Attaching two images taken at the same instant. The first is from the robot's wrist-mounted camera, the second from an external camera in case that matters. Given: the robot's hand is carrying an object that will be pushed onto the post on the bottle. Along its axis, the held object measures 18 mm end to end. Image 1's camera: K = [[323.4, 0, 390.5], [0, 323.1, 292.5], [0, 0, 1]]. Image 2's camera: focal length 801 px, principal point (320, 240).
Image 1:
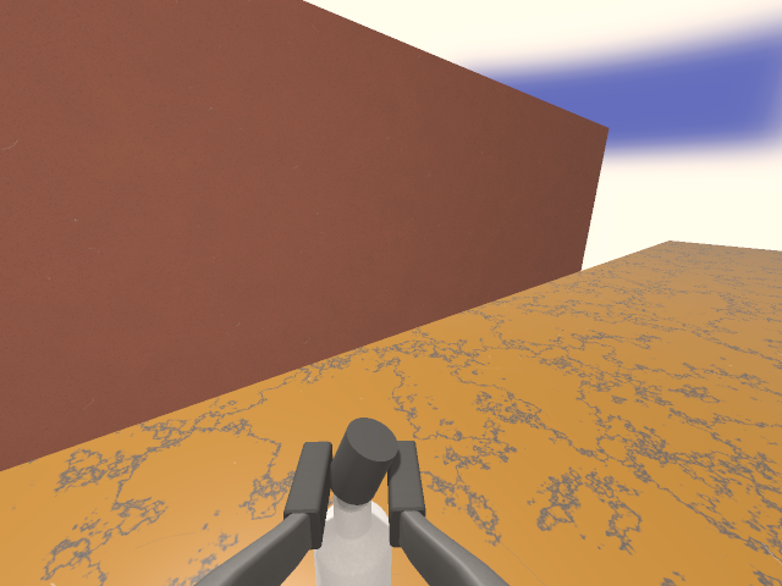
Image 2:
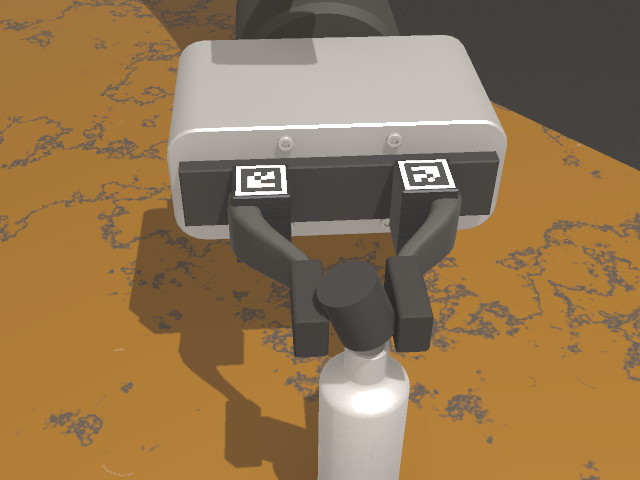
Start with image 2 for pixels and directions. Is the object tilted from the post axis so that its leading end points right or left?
Right

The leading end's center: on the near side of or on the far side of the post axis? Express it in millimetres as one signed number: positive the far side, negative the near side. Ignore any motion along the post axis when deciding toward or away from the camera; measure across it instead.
0

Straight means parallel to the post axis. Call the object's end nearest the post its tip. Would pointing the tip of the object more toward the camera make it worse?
No

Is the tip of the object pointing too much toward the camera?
No
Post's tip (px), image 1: (352, 495)
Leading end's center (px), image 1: (352, 480)
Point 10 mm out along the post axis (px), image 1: (351, 470)
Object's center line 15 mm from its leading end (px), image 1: (369, 444)
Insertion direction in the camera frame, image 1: [-0.02, 0.96, 0.29]
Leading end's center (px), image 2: (368, 328)
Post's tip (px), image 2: (367, 342)
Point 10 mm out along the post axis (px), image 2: (369, 316)
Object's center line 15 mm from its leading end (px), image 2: (349, 290)
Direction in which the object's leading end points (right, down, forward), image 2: [0.35, 0.72, 0.60]
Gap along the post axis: 6 mm
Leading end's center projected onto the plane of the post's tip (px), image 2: (367, 343)
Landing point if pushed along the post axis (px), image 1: (352, 494)
